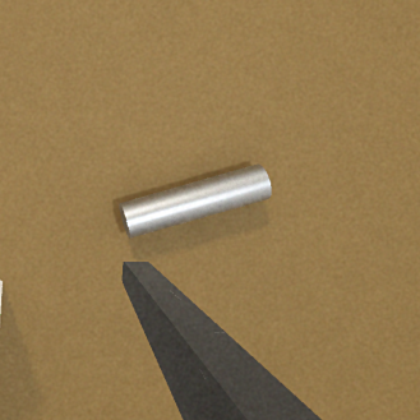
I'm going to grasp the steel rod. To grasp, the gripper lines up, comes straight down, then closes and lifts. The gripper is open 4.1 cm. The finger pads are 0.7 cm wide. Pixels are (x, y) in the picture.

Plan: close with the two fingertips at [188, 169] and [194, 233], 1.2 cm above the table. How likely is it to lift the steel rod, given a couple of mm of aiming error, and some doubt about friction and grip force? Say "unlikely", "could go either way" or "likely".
could go either way
